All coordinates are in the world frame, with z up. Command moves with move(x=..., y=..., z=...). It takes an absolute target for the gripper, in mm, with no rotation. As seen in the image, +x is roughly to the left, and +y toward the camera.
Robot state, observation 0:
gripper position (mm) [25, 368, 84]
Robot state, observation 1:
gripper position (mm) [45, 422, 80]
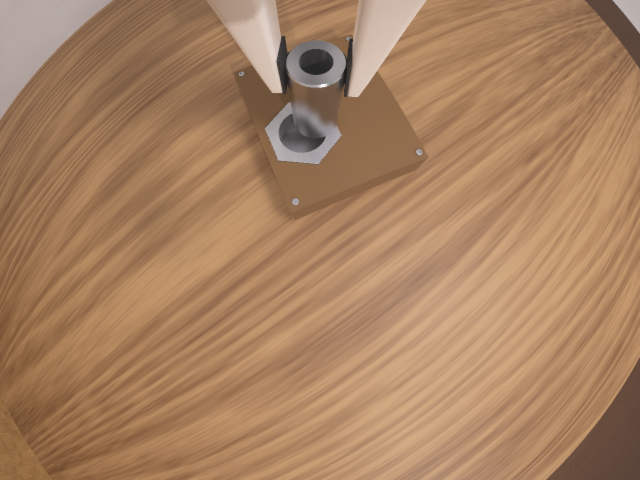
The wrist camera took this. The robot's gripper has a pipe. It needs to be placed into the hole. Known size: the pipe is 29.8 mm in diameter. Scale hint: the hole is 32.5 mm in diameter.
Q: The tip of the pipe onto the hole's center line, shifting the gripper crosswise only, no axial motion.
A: move(x=54, y=430, z=80)
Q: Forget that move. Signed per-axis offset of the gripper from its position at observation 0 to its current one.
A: [20, 54, -4]
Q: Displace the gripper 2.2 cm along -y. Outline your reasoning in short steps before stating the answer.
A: Now at [45, 422, 80]
Move by [0, -22, 0]
x: 45 + 0 = 45
y: 422 - 22 = 400
z: 80 + 0 = 80
Answer: move(x=45, y=400, z=80)
